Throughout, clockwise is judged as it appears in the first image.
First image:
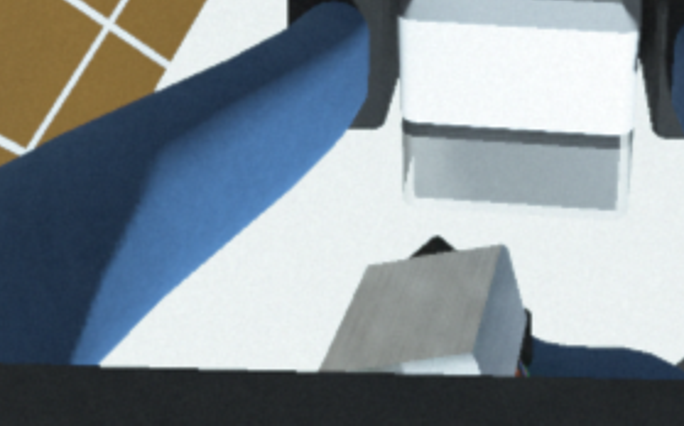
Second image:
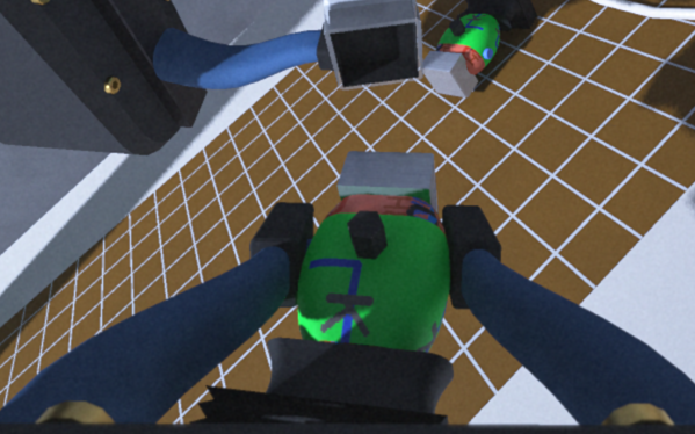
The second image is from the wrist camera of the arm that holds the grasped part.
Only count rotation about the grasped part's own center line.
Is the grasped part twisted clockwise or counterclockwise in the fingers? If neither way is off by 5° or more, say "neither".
clockwise
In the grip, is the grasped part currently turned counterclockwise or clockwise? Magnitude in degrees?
8° clockwise
